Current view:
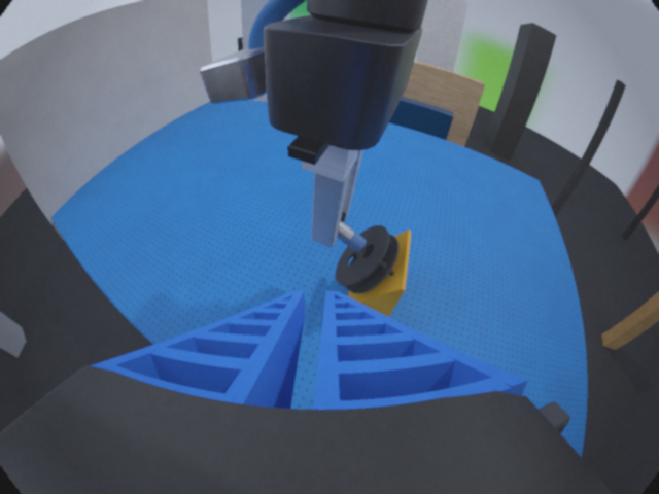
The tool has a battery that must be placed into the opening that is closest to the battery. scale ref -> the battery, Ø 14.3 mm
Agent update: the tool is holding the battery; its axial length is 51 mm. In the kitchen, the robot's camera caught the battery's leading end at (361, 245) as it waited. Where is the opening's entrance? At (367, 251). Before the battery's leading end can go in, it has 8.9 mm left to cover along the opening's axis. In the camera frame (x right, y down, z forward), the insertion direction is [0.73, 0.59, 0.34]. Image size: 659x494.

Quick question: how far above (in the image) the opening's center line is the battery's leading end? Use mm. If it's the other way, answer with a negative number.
0.0

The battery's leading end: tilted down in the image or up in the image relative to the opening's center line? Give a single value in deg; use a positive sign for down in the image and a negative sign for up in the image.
-3

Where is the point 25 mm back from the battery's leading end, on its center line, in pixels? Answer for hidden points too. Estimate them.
(340, 230)

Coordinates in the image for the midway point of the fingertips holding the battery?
(330, 225)

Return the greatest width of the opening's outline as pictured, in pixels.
17 px

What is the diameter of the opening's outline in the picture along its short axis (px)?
8 px

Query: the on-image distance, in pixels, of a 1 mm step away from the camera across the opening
0.5

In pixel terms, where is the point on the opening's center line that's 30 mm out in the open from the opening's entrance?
(344, 232)

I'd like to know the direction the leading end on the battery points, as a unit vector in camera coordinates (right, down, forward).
[0.78, 0.56, 0.27]

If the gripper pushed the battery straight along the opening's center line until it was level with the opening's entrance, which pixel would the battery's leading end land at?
(367, 251)
